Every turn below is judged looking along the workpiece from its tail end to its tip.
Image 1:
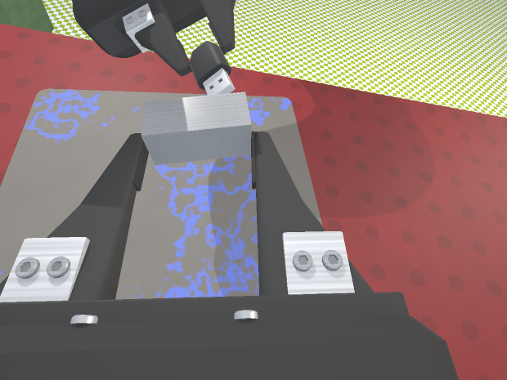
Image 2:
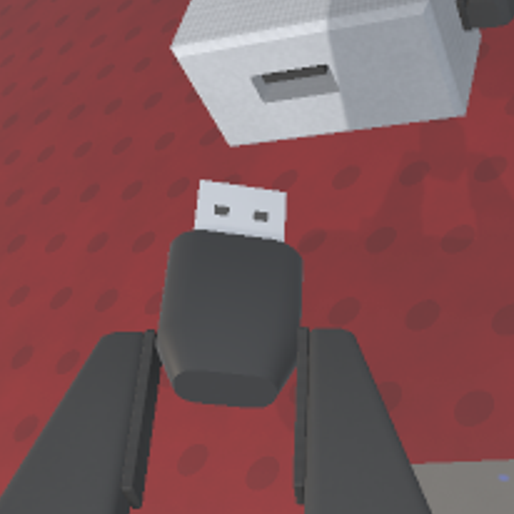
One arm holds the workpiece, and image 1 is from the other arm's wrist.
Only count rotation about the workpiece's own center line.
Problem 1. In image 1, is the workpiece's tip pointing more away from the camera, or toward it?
toward
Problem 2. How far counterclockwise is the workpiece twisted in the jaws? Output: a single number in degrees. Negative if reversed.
-12
